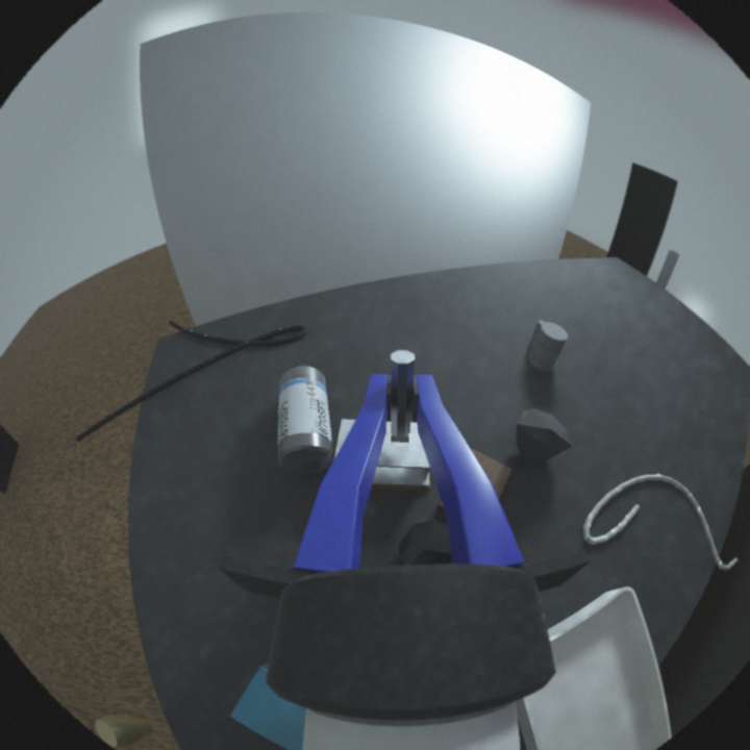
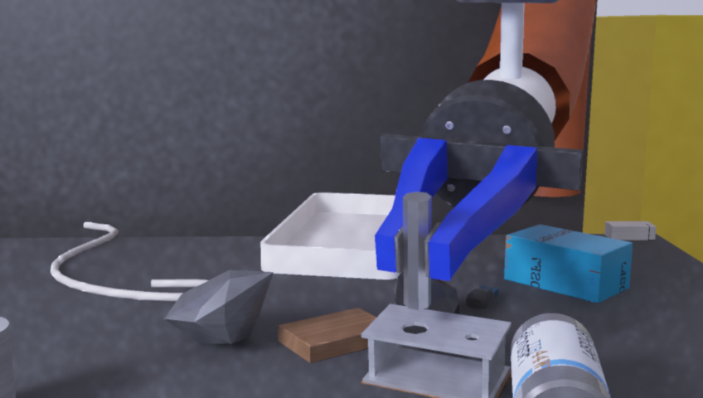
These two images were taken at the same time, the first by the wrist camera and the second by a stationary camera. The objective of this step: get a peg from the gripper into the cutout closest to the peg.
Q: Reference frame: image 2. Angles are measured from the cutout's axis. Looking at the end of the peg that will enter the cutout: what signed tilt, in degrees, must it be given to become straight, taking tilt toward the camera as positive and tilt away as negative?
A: 5°
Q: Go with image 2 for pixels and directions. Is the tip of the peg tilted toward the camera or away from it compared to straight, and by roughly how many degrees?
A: Away from the camera, 5°
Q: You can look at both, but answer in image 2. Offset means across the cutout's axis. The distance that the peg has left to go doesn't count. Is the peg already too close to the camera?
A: No
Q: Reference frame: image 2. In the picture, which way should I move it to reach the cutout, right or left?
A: left
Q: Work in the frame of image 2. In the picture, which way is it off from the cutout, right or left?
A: right
